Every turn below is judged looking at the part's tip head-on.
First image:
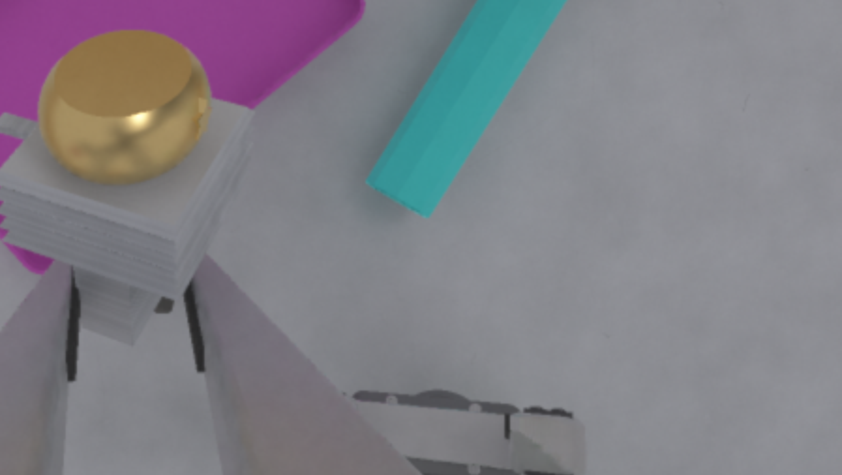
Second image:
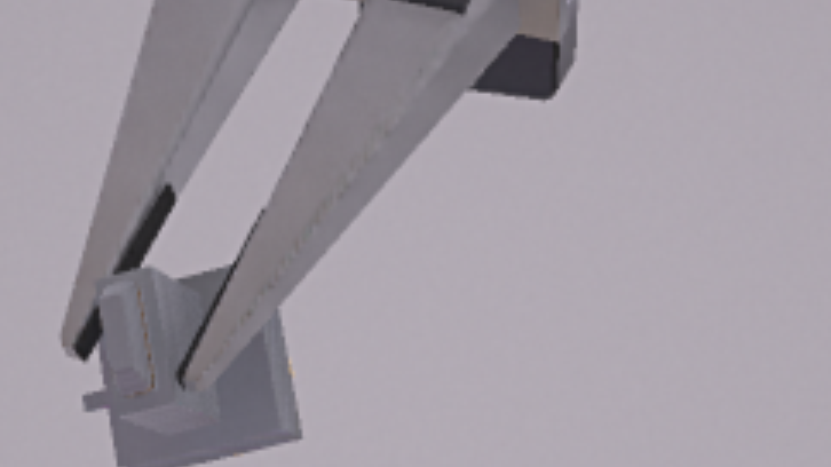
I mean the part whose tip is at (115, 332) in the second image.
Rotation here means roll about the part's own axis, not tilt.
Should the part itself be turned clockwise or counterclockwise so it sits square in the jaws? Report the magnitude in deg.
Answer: Clockwise, 28.4°
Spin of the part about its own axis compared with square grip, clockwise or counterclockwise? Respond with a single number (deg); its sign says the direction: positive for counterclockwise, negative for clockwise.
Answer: 28.4
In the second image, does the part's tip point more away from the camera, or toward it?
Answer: Toward
